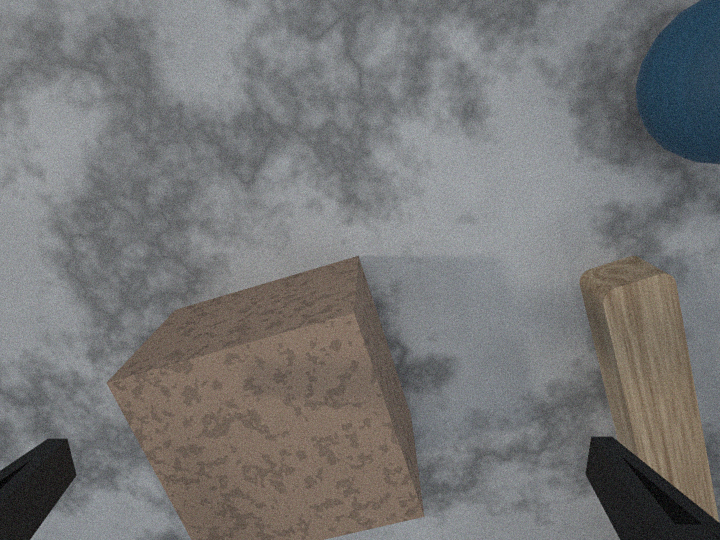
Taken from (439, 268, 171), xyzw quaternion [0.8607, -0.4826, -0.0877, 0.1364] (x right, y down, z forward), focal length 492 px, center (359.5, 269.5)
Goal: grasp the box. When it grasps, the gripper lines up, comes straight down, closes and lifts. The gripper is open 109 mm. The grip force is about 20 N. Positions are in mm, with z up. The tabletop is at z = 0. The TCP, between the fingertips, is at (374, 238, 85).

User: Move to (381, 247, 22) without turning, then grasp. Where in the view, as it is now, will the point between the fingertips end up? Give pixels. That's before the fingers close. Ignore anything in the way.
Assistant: (330, 298)

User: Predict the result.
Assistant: It slips out as the fingers close.

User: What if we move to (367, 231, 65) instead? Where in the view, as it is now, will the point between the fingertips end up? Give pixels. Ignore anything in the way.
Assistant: (343, 433)

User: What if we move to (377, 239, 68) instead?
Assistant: (337, 398)

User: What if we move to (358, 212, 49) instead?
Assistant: (386, 453)

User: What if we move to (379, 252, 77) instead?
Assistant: (287, 389)

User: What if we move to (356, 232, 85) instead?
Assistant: (312, 526)

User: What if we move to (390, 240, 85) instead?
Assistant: (359, 400)

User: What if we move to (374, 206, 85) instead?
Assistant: (451, 520)
